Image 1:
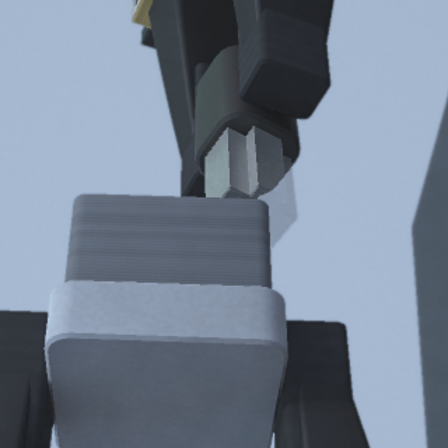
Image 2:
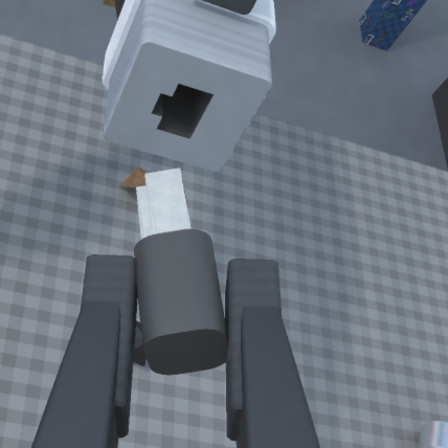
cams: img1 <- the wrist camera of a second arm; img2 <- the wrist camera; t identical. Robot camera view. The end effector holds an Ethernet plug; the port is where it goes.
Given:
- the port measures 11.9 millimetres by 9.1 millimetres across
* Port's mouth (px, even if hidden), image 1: (169, 257)
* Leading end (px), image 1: (251, 218)
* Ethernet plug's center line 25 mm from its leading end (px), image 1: (245, 121)
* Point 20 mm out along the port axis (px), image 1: (172, 157)
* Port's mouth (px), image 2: (184, 112)
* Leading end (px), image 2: (166, 189)
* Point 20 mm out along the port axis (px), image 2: (181, 191)
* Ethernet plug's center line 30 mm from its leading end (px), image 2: (183, 325)
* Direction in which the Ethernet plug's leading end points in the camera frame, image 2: [-0.11, -0.80, 0.59]
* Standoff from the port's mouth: 9.1 mm
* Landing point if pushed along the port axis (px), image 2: (168, 156)
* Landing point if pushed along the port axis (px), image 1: (253, 266)

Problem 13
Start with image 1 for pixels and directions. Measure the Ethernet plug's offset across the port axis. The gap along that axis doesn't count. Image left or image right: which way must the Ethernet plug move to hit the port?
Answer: Image left

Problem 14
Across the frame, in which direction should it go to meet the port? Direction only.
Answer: left

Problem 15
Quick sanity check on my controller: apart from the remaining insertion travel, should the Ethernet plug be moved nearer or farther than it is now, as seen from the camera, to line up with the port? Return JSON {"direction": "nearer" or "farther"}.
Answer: {"direction": "nearer"}

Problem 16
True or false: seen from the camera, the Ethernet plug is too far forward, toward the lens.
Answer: False

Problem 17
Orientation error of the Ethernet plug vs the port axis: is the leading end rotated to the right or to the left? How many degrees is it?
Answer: Right, 1 degree

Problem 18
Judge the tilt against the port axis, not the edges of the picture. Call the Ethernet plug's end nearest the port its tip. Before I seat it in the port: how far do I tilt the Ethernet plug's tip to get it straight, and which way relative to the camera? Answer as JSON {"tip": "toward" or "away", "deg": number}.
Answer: {"tip": "away", "deg": 8}

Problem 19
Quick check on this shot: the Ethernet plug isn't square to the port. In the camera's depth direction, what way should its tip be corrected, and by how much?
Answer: Away from the camera, 8°

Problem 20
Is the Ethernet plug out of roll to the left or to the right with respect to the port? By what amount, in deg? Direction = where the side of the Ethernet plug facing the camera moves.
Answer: Right, 28 degrees
